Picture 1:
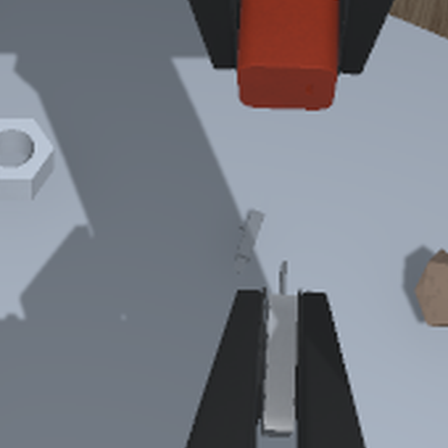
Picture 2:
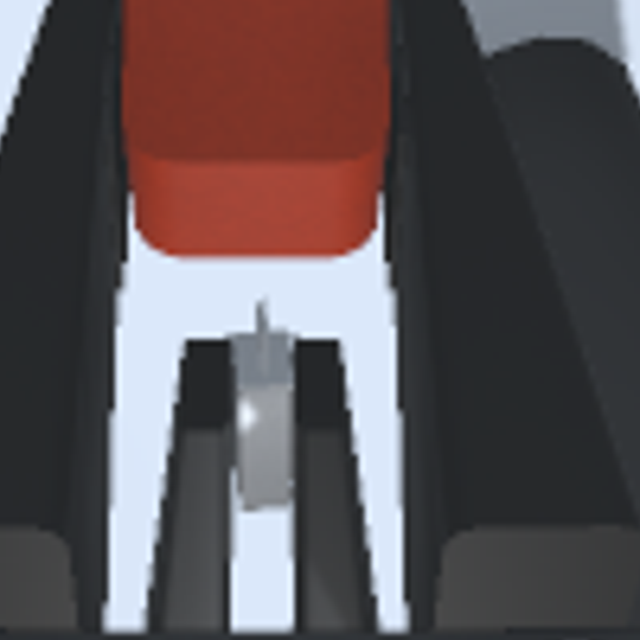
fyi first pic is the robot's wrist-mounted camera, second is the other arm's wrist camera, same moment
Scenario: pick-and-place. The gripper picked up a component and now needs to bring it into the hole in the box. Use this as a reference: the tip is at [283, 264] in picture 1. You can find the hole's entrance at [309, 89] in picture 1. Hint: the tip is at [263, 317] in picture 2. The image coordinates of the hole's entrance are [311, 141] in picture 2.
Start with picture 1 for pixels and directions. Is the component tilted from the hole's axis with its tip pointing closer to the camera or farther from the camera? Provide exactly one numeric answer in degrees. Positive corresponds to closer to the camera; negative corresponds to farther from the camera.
-10

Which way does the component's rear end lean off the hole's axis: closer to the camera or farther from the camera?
Closer

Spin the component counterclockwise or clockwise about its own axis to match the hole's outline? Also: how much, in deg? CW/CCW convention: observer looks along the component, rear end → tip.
Unclear from this view: probably between 13° clockwise and 17° counterclockwise. I'd look again from closer, or from another side.

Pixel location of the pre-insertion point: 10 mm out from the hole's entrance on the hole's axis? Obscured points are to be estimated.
[307, 137]

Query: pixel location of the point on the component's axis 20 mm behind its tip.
[279, 370]

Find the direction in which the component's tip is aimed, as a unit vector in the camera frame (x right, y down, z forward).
[0.03, -0.95, 0.31]

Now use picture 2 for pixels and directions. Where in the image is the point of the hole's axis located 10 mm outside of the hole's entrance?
[308, 199]

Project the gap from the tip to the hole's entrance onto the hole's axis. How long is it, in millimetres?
34.7 mm

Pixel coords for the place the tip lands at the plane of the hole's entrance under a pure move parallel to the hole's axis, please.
[264, 138]

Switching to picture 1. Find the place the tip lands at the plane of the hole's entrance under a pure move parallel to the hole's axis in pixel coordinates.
[290, 89]
